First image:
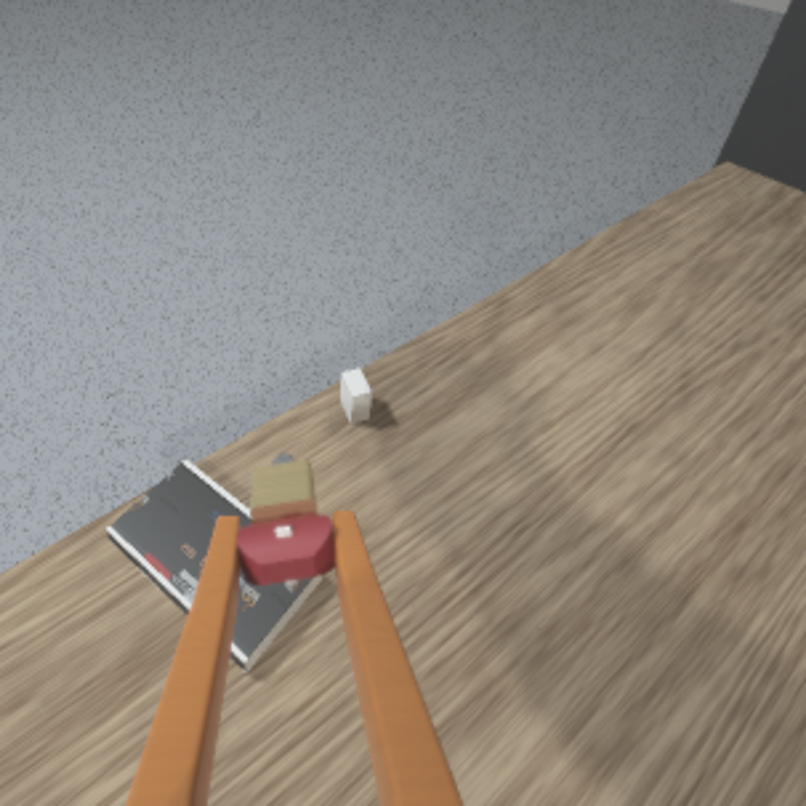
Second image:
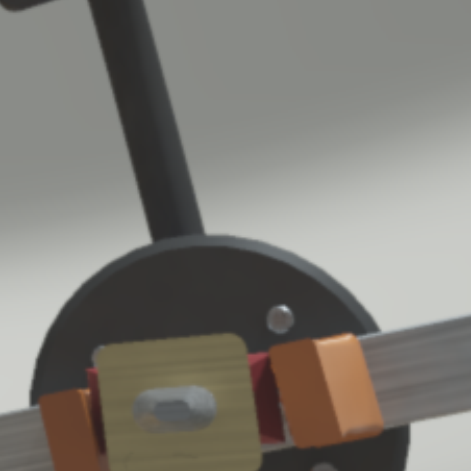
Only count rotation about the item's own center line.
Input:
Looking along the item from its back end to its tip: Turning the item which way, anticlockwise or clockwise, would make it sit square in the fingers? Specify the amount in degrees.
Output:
Clockwise, 7°
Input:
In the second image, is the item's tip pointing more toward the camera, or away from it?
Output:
Toward
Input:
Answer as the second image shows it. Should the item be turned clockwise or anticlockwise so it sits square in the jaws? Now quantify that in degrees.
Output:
Anticlockwise, 7°
